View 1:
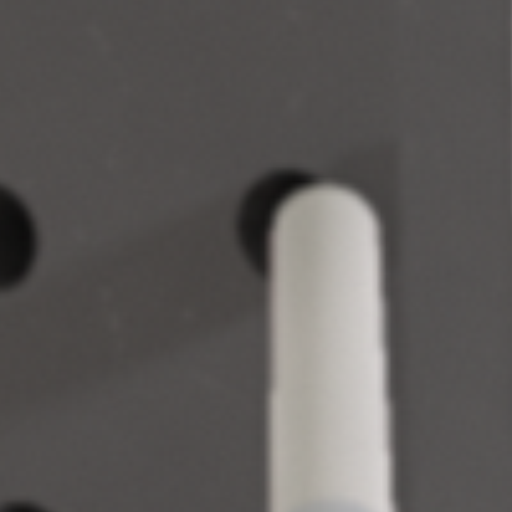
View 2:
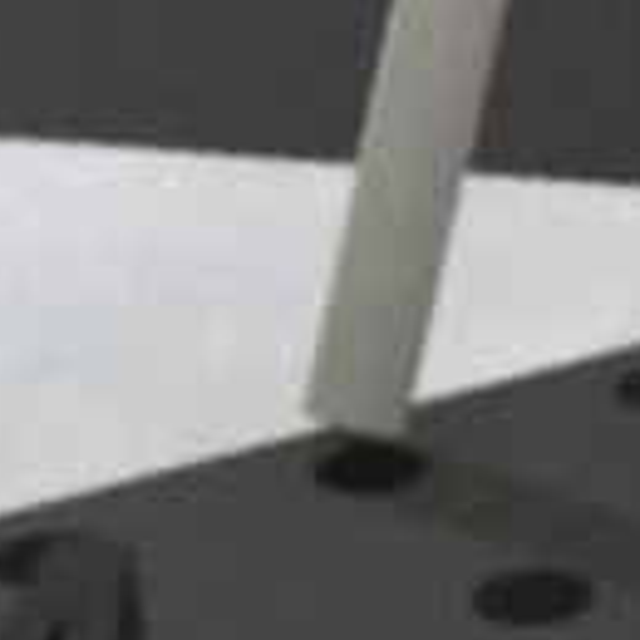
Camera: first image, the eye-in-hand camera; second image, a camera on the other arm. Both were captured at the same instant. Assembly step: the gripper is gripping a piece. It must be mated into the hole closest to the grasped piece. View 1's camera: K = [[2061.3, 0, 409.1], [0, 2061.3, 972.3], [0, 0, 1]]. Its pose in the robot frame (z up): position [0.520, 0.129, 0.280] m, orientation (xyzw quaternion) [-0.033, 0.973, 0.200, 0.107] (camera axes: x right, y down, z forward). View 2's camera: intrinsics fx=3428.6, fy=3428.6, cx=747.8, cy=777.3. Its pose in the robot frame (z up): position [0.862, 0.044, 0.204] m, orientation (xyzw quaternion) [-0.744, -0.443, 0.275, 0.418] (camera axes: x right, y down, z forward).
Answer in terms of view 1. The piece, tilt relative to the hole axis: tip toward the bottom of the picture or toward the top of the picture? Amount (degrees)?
up, 28.2°

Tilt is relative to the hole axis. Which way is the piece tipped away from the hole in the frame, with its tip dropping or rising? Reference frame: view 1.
rising

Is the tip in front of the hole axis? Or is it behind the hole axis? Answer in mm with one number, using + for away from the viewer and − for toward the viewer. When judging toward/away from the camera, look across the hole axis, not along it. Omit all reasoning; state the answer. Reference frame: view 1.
-4.3

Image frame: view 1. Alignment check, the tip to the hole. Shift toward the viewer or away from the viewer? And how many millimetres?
away, 4.3 mm

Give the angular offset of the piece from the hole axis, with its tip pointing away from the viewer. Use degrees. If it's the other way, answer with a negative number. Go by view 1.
9.2

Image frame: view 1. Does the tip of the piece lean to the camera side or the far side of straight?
It leans to the far side, by 9.2°.

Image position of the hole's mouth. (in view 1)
(289, 227)

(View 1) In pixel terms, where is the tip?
(325, 230)

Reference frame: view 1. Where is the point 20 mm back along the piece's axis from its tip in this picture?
(327, 341)

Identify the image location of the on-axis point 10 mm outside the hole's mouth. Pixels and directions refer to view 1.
(260, 233)

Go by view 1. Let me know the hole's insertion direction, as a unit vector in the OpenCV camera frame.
[0.22, -0.38, 0.90]

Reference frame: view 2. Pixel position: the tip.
(351, 429)

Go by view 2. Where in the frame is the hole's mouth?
(371, 469)

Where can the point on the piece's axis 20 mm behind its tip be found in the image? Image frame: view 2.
(398, 223)

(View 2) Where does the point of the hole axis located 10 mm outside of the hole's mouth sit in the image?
(361, 371)

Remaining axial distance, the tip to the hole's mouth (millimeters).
2.4 mm

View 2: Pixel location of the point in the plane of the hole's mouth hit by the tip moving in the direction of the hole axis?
(353, 452)

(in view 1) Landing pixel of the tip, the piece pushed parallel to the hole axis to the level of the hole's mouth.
(332, 228)
